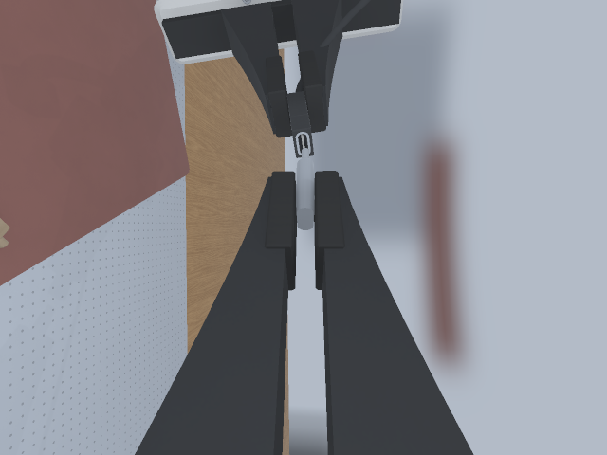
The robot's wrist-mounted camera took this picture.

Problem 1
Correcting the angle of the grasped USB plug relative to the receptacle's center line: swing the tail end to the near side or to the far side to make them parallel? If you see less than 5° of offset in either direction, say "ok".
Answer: ok
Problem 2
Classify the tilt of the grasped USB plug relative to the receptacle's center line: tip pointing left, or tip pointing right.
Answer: Right
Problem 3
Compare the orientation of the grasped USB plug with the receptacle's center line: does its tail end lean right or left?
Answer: Left
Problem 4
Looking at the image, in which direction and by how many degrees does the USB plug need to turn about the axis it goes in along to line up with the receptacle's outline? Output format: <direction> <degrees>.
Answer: counterclockwise 5.9
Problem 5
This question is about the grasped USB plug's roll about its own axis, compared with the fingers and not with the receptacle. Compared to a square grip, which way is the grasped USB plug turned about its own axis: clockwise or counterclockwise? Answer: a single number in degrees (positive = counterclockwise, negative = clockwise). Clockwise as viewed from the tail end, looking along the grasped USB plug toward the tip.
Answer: 0.0
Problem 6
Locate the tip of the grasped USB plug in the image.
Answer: (305, 157)
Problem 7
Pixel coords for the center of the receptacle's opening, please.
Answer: (303, 144)
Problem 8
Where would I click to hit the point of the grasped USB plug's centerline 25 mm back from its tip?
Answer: (305, 211)
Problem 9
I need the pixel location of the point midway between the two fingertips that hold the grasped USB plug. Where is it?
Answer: (305, 195)
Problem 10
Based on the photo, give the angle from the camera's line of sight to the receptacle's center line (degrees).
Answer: 38.5°
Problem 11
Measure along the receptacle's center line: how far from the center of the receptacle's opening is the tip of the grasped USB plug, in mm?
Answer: 7 mm
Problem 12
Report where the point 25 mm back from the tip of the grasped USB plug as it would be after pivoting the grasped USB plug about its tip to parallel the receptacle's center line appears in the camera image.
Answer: (314, 213)
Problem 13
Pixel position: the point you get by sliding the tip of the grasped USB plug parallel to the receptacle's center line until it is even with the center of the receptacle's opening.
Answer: (303, 143)
